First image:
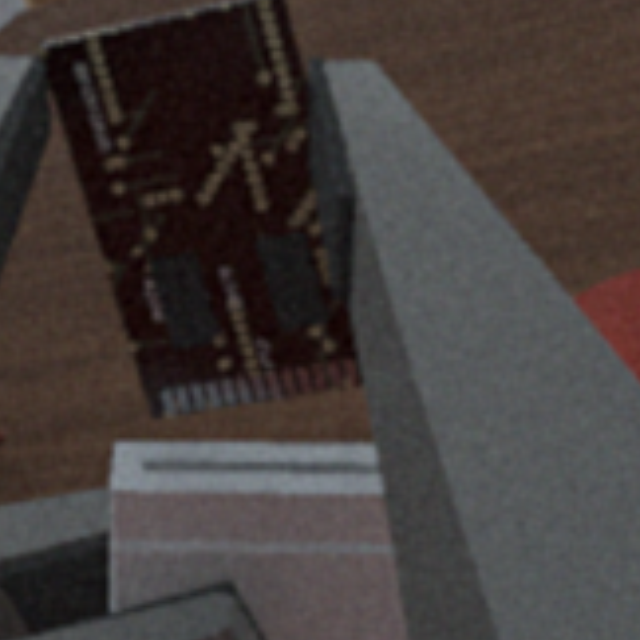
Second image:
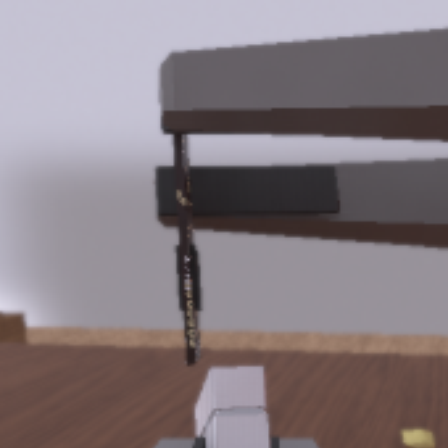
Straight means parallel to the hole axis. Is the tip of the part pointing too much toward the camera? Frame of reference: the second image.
No
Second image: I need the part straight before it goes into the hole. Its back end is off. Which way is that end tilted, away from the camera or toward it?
Toward the camera.
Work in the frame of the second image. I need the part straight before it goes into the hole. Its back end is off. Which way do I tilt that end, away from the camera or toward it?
Away from the camera.
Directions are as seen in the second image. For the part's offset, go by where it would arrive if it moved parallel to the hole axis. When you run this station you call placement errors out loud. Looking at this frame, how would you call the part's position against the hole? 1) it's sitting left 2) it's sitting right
1
